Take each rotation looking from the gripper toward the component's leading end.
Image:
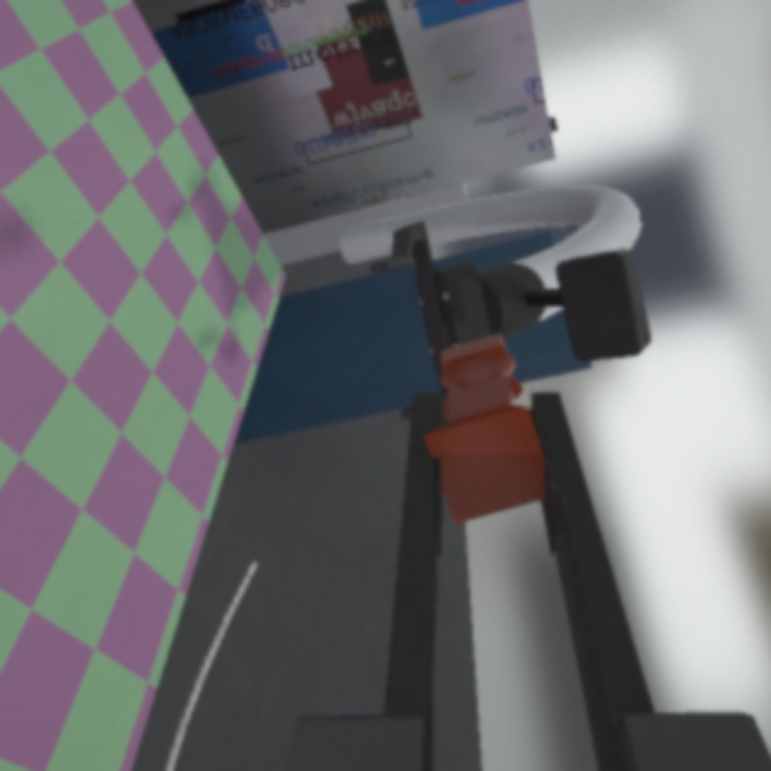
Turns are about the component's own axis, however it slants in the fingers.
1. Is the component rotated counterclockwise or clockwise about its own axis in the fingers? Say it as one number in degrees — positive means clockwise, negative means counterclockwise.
-17
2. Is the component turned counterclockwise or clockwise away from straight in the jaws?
Counterclockwise
